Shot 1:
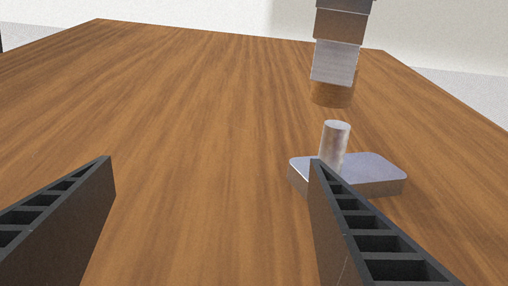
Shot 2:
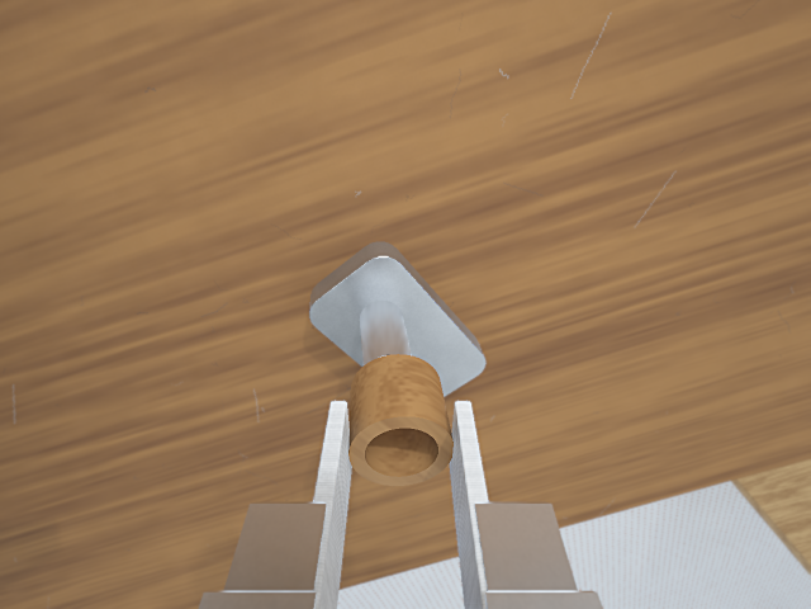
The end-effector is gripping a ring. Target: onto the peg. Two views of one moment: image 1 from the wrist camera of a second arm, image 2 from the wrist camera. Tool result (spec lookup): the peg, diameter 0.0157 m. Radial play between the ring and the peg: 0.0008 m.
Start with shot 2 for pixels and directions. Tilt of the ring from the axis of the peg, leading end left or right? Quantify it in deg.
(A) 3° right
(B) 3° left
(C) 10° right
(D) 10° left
A
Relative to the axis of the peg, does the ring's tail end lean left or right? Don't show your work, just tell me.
left
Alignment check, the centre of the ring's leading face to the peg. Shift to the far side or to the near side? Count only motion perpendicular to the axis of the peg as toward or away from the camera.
far side
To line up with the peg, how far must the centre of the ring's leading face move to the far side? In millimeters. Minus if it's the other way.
7
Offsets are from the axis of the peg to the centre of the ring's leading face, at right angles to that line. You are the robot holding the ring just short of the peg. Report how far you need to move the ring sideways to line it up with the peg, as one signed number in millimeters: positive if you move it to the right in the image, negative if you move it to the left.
-1 mm
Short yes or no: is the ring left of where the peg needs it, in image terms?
No
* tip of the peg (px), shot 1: x=337, y=124
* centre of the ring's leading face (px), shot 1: x=330, y=100
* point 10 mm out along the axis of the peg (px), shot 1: x=340, y=108
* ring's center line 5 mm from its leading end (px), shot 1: x=331, y=92
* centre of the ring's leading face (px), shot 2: x=396, y=388
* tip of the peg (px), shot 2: x=389, y=374
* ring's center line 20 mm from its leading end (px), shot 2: x=401, y=448
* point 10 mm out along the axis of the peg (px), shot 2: x=393, y=397
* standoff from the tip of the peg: 13 mm
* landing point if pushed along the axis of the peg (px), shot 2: x=390, y=357
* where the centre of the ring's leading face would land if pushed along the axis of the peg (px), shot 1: x=326, y=121
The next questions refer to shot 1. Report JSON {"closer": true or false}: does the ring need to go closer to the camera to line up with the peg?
{"closer": true}
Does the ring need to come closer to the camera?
Yes.
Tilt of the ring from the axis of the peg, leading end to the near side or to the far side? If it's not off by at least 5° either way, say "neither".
neither
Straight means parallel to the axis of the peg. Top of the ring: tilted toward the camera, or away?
Toward
